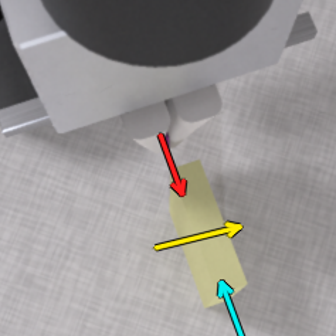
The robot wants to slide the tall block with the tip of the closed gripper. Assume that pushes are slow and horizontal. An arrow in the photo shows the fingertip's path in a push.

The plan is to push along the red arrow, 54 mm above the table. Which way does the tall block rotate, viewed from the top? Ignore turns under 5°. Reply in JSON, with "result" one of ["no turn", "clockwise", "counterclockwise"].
{"result": "no turn"}
